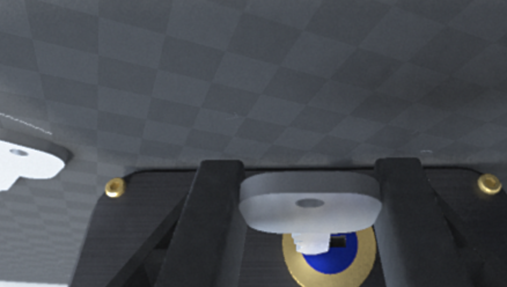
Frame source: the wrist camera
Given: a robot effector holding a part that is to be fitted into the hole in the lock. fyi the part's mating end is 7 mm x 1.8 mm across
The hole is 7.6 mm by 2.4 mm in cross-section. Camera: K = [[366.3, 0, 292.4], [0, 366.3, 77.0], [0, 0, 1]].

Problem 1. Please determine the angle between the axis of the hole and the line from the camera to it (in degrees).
13
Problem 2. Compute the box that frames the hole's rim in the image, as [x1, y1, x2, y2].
[311, 235, 346, 247]
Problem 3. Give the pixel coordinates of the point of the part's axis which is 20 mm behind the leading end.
(310, 223)
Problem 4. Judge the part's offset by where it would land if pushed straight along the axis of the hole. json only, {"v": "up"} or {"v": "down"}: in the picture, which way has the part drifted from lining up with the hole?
{"v": "down"}
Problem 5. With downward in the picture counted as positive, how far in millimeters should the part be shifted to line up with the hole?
-2 mm
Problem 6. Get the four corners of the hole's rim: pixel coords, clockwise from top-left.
(311, 235), (345, 235), (346, 247), (311, 247)
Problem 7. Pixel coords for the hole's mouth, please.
(328, 241)
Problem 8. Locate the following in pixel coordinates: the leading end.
(310, 249)
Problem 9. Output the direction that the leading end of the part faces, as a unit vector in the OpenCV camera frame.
[0.04, 0.59, 0.80]
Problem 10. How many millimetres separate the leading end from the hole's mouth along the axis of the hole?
Can't tell exactly from nearly end-on: about 0 to 9 mm. A side view would help.
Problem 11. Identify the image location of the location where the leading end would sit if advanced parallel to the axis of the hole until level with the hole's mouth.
(310, 251)
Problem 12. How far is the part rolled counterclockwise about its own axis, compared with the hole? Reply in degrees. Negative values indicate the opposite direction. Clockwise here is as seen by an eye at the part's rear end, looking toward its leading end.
0
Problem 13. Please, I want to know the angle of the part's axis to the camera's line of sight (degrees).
11
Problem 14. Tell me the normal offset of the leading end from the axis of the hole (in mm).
4
